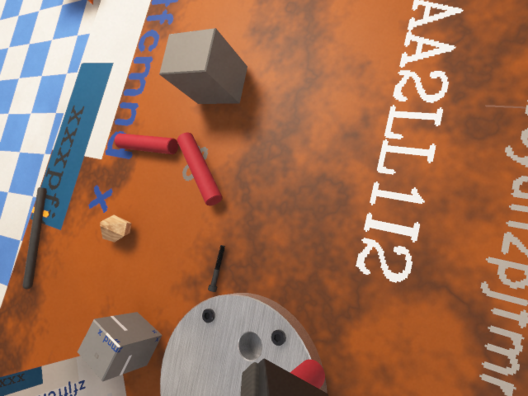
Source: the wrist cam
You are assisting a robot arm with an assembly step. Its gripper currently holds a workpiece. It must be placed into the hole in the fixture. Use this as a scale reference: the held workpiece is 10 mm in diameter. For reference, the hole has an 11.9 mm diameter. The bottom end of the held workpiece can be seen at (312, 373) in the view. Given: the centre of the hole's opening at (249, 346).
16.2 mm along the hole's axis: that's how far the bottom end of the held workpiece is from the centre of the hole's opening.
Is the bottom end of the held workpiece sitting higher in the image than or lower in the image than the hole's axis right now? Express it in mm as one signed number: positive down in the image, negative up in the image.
3
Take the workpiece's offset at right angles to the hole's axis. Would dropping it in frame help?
No
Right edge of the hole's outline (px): (261, 347)
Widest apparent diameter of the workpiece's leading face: 28 px
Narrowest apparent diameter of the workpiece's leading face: 22 px
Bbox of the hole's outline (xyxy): [238, 332, 261, 360]
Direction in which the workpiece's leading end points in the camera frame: [0.43, 0.18, 0.88]
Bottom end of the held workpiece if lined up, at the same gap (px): (232, 354)
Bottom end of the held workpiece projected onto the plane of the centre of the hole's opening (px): (323, 362)
